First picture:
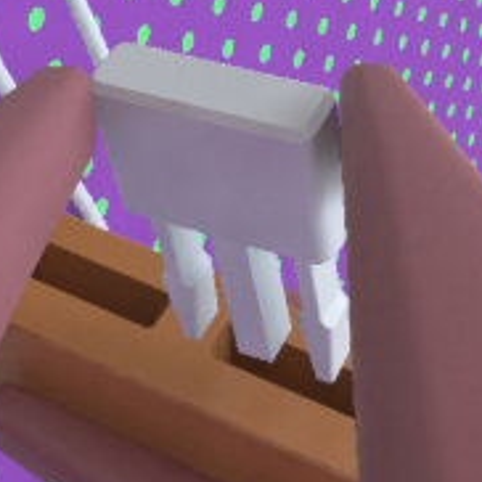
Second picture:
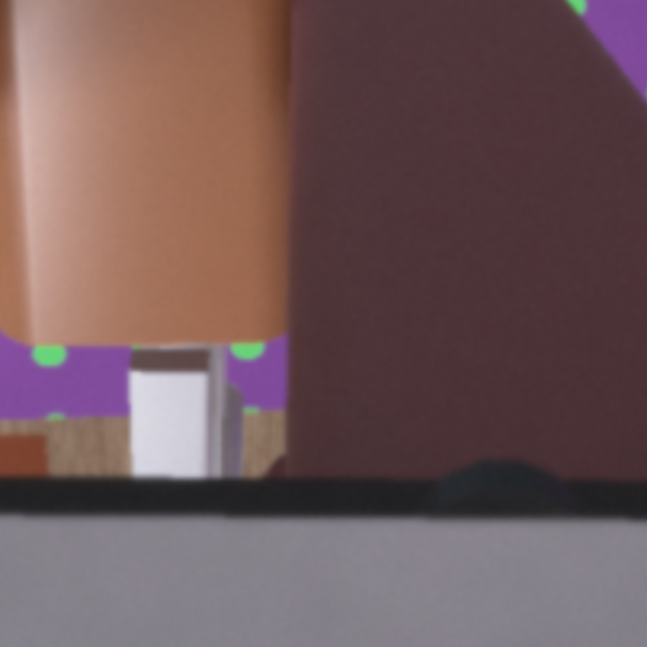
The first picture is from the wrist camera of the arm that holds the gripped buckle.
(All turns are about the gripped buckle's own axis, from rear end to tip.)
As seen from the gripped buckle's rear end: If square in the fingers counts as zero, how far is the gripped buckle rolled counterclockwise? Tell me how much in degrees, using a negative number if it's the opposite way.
-25
